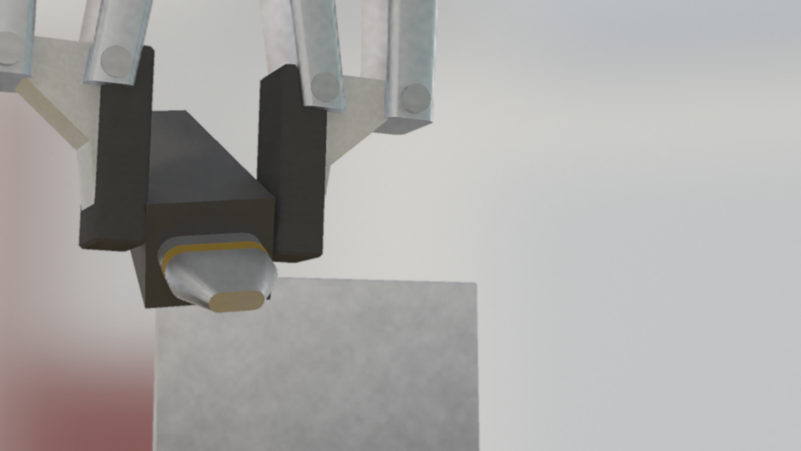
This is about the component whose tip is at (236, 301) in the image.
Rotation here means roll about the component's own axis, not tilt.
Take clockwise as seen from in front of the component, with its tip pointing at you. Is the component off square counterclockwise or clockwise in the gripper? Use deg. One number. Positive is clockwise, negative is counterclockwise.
-8

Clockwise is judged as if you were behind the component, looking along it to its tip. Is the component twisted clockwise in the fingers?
Yes

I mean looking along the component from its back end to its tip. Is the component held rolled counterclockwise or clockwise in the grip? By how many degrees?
8 degrees clockwise
